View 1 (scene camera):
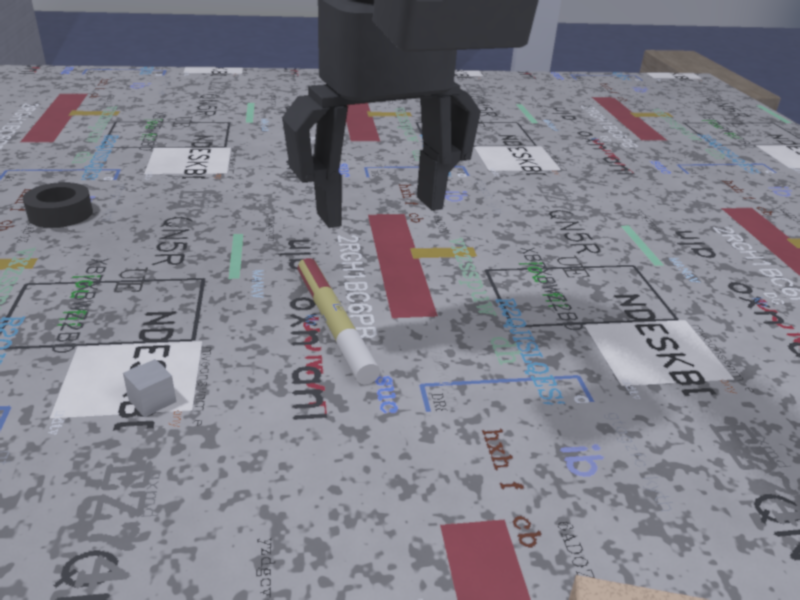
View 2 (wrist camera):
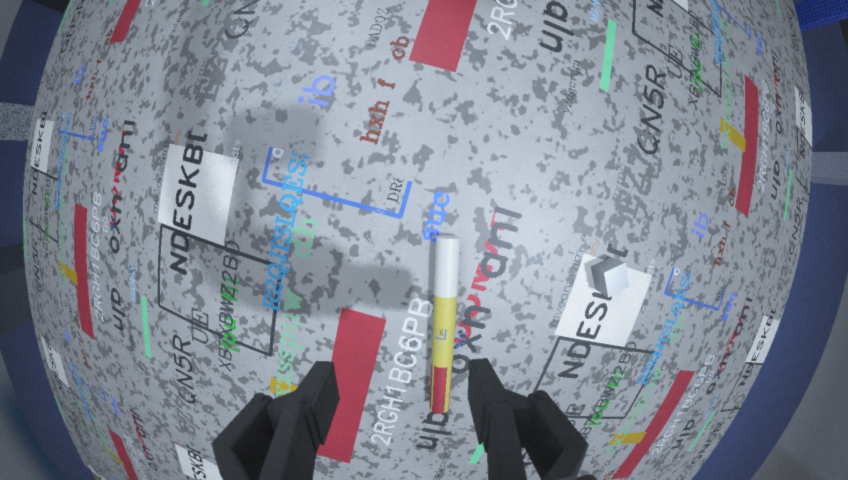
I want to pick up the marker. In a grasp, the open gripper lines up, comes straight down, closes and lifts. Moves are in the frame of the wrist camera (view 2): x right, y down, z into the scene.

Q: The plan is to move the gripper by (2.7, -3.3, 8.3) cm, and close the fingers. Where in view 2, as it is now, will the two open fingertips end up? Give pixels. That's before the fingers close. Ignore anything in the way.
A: (403, 288) and (491, 285)

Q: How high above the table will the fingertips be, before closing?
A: 0.6 cm

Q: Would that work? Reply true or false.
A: true

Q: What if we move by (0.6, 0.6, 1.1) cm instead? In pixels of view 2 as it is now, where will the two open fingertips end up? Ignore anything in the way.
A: (354, 383) and (476, 380)

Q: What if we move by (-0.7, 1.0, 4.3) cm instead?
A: (344, 365) and (446, 364)

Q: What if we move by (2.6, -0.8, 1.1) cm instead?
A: (392, 359) and (515, 352)

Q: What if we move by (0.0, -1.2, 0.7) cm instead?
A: (338, 353) and (466, 351)

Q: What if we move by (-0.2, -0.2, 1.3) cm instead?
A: (339, 366) and (461, 364)

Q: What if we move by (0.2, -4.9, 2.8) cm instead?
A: (348, 273) and (466, 269)

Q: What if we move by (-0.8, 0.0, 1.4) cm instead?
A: (330, 368) and (449, 368)

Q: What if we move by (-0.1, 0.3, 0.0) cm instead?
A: (335, 385) and (465, 384)
